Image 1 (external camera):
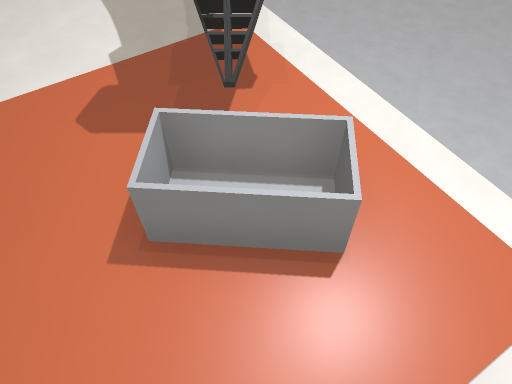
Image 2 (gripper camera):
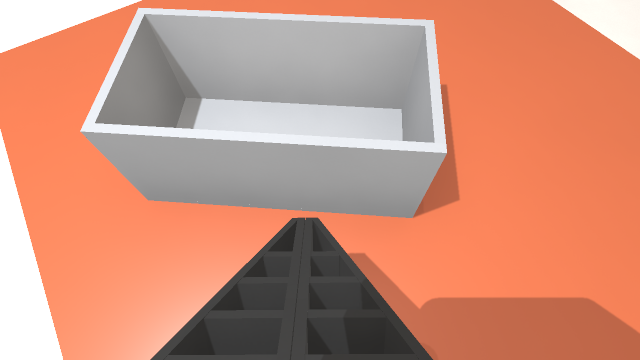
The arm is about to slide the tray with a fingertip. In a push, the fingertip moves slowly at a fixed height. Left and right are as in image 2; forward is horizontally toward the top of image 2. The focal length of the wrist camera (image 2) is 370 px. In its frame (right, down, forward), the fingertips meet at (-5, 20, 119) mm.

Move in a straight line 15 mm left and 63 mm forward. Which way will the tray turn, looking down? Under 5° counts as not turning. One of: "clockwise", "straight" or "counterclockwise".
straight
